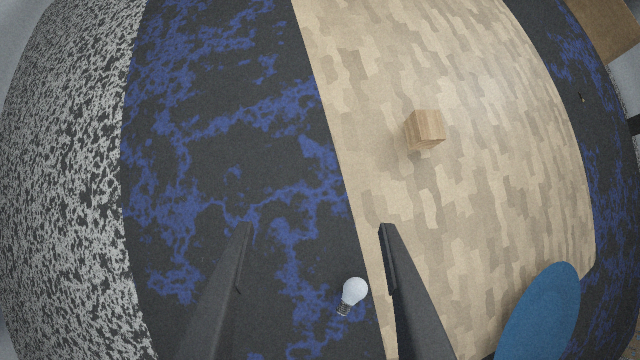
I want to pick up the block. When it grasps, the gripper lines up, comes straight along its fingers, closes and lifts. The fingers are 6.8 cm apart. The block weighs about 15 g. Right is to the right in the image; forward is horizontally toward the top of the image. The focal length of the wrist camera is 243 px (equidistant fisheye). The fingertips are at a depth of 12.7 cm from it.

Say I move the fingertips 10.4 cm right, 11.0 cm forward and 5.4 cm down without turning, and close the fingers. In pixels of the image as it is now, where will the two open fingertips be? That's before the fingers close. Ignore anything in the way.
[396, 96] and [460, 104]

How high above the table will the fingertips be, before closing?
3.3 cm

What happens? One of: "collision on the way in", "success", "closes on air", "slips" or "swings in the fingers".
closes on air

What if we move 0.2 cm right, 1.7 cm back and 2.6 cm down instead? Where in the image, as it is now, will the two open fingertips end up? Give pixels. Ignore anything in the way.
[266, 251] and [372, 252]

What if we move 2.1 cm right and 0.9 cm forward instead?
[291, 209] and [413, 209]

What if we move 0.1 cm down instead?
[254, 225] and [378, 227]

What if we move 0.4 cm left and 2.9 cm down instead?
[258, 224] and [361, 226]
